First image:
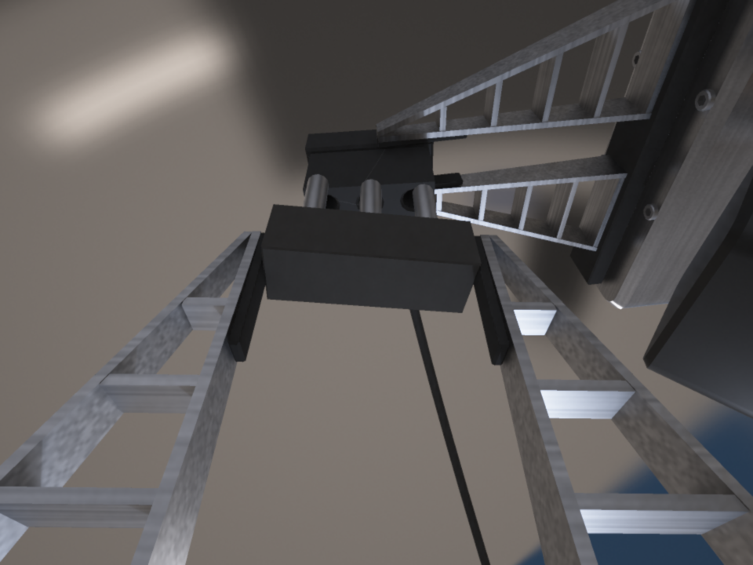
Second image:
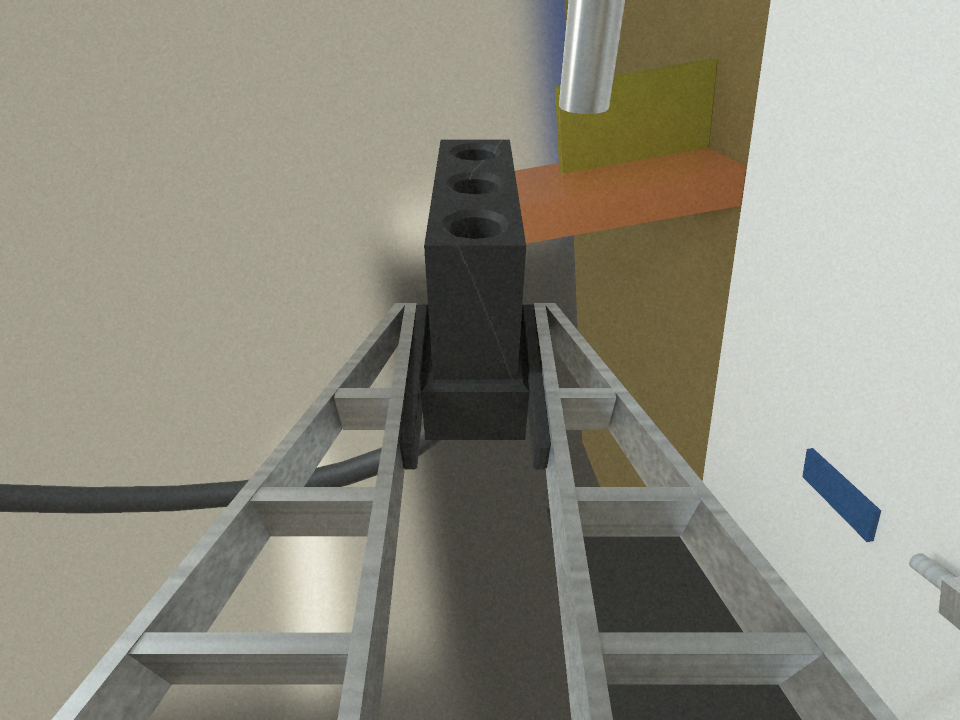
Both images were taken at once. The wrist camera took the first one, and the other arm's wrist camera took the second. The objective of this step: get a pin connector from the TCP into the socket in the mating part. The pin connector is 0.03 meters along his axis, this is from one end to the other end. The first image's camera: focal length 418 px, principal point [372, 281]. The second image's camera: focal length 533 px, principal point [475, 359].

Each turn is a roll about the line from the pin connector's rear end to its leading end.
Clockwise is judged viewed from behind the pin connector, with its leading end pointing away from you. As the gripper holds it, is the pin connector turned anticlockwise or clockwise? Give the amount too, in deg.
5 degrees clockwise
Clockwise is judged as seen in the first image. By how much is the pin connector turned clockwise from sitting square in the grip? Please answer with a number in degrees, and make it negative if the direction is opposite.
5
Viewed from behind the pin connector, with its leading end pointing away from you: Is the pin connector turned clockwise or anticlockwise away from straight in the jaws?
clockwise
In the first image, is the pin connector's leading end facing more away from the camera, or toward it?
away
